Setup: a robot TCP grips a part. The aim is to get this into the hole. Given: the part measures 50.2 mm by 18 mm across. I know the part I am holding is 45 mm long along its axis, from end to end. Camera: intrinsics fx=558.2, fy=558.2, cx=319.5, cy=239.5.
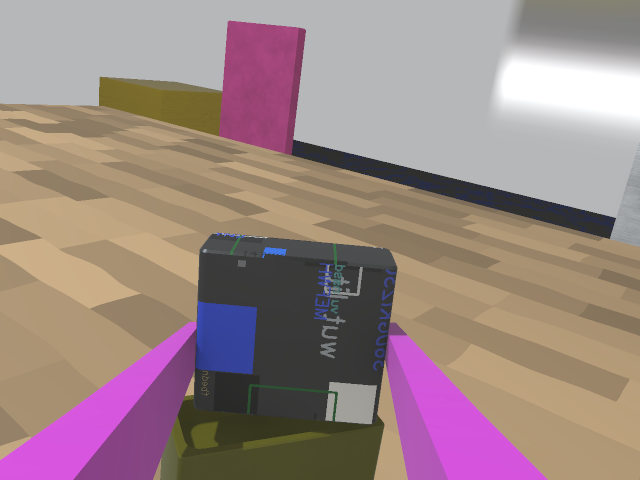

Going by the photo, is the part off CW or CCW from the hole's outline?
It's off 23.6° CW.
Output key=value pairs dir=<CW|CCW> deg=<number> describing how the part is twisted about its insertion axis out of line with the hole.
dir=CW deg=23.6
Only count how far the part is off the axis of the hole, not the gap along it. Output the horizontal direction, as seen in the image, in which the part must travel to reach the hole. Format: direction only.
left
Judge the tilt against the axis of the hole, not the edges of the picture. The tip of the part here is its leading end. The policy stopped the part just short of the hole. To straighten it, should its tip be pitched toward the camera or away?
Its tip should be pitched away from the camera.
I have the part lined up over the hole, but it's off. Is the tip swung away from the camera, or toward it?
Toward the camera.
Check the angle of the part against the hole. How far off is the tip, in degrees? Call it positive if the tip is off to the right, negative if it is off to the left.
+2.2°
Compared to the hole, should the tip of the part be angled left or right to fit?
Left.
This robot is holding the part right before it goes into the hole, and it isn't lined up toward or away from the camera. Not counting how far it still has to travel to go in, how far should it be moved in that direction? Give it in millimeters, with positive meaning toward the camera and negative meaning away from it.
+2 mm
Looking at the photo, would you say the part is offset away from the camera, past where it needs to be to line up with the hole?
Yes
